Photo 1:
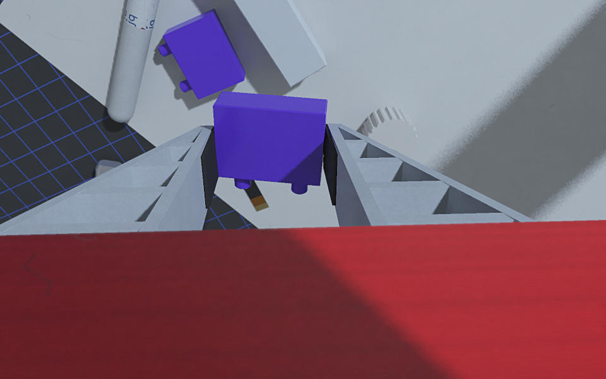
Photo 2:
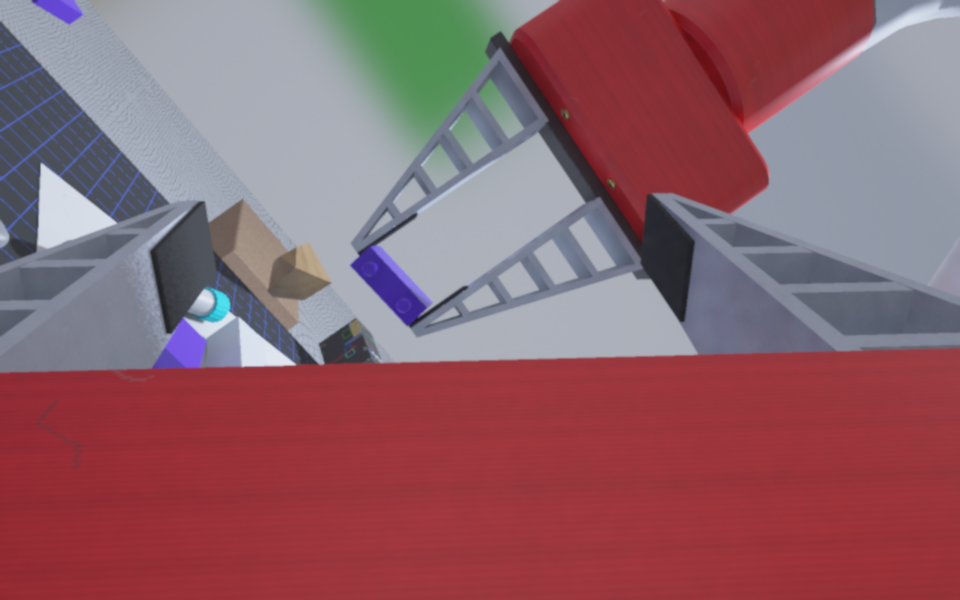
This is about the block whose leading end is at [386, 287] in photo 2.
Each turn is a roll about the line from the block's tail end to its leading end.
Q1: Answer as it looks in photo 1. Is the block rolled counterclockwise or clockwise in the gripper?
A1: Clockwise
